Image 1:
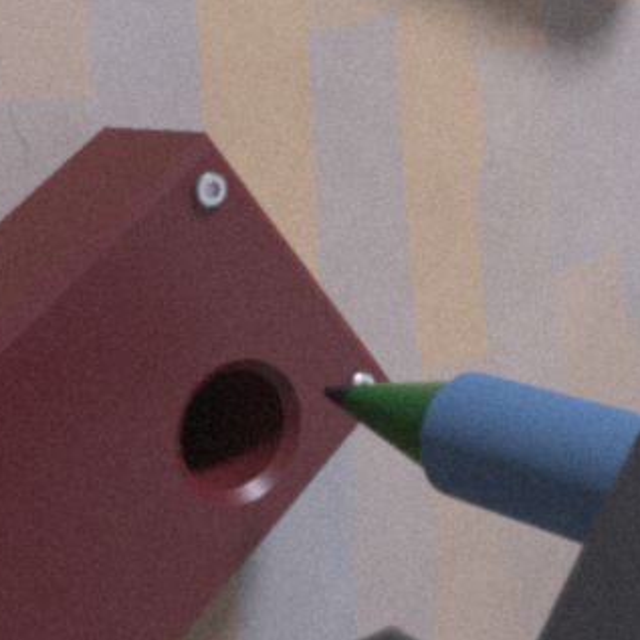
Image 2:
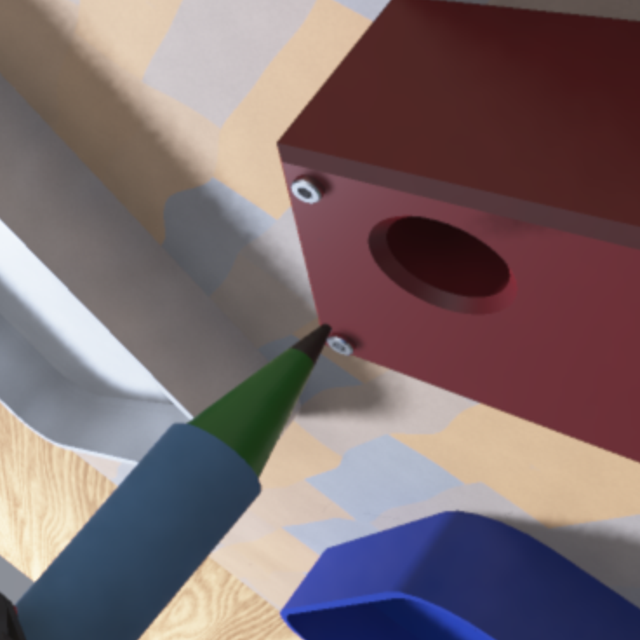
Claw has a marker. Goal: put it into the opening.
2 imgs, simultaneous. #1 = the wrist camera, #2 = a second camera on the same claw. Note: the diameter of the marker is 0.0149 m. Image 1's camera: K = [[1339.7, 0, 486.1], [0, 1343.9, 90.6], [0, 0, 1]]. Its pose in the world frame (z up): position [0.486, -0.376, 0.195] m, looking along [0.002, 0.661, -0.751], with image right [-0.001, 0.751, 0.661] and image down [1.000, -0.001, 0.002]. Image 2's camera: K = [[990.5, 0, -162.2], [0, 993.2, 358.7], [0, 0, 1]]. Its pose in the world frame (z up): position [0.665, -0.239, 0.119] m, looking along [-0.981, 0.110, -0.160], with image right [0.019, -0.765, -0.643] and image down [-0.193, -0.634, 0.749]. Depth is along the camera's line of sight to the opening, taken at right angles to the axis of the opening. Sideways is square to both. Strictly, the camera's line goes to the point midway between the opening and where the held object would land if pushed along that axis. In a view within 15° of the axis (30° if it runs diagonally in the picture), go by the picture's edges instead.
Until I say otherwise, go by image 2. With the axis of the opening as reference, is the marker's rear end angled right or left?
Left
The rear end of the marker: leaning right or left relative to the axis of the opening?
Left
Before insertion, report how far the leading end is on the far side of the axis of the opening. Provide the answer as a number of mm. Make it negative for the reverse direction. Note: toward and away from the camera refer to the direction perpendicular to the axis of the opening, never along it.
5.5
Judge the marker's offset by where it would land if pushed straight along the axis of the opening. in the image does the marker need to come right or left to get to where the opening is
right
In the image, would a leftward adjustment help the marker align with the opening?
No
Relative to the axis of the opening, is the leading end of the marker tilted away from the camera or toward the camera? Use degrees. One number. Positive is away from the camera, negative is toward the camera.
3
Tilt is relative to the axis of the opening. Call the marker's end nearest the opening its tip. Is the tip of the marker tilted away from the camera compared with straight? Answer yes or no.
yes
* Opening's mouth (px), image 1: [240, 431]
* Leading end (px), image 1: [327, 391]
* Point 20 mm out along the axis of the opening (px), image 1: [322, 462]
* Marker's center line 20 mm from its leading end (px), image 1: [428, 422]
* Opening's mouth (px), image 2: [439, 266]
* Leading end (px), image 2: [327, 326]
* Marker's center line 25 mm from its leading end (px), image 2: [221, 451]
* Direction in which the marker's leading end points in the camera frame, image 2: [0.69, -0.70, 0.18]
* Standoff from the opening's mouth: 13.6 mm
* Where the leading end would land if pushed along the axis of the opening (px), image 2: [379, 257]
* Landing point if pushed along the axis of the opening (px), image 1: [272, 374]
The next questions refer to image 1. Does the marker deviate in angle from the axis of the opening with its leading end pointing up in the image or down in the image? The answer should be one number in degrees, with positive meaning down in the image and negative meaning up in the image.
0
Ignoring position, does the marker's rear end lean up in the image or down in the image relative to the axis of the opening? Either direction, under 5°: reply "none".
none
